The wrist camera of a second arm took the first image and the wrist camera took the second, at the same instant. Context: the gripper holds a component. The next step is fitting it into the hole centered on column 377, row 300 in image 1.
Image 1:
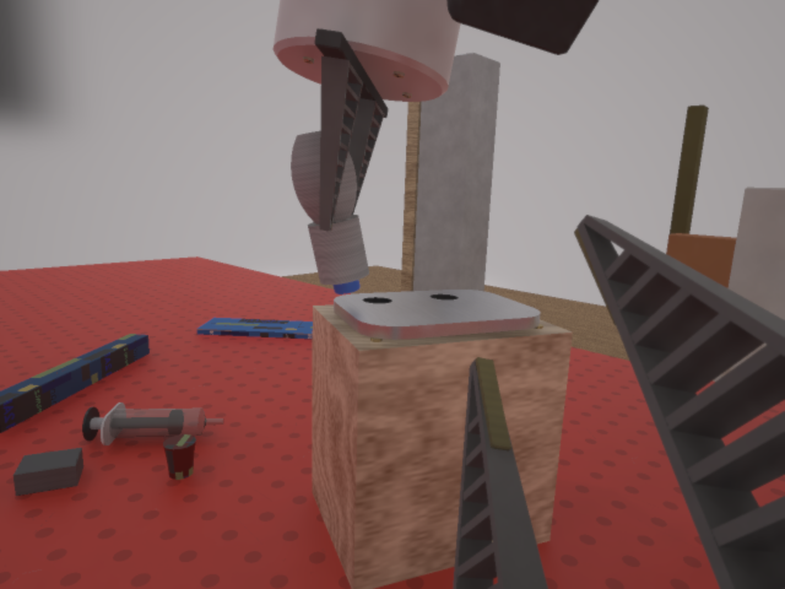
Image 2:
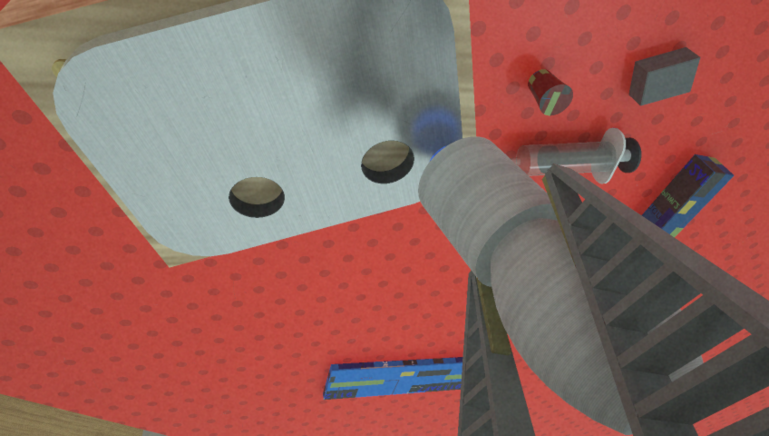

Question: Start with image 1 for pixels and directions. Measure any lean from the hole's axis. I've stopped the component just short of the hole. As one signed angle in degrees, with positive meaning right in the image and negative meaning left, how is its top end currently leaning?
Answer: -12°

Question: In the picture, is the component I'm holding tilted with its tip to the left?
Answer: No

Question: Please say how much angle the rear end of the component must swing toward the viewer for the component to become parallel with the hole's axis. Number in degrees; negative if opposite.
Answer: -4

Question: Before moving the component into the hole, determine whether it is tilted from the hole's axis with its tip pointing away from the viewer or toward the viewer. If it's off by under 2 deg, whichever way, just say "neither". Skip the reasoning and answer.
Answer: Away

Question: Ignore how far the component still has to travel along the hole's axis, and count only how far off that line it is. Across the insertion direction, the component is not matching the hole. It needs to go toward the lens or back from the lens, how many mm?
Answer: Back from the lens, 4.2 mm.
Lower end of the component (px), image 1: [347, 290]
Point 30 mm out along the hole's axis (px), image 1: [379, 243]
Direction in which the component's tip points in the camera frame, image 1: [0.17, 0.95, 0.28]
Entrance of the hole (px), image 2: [387, 162]
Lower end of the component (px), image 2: [447, 163]
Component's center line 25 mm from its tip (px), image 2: [495, 217]
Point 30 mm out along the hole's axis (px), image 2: [411, 236]
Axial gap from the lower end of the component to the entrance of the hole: 5.9 mm
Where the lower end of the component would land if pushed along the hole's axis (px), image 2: [441, 151]
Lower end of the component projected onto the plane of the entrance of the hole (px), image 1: [347, 301]

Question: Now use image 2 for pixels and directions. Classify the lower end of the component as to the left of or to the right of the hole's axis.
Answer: Right

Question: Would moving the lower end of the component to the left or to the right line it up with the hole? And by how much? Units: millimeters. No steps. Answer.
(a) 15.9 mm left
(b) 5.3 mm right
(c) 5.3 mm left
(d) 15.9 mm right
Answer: a
